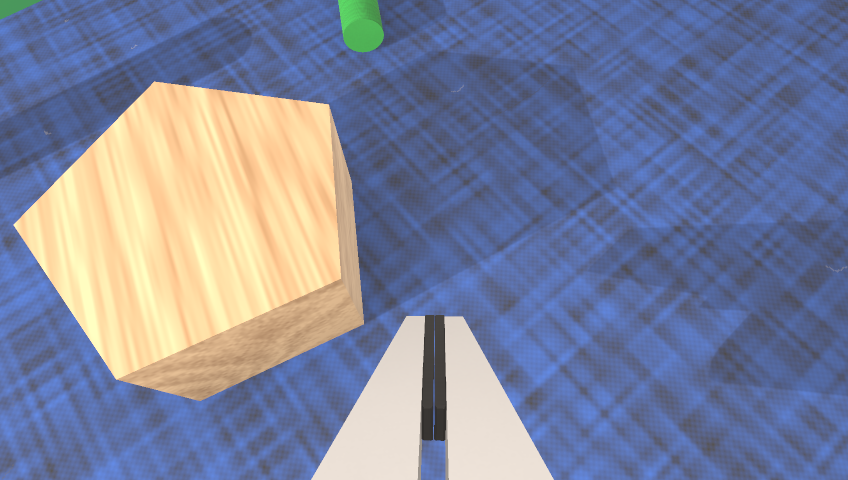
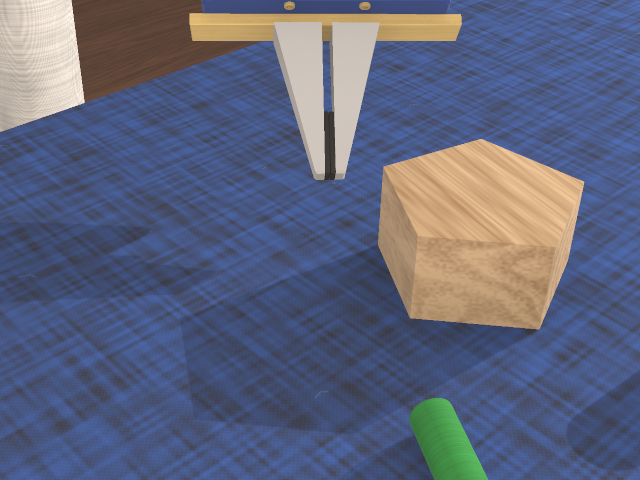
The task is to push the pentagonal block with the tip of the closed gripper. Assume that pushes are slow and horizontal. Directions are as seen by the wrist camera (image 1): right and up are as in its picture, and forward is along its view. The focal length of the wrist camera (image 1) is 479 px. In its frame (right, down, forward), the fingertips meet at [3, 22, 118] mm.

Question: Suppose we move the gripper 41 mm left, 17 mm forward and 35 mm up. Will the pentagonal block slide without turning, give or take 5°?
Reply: No
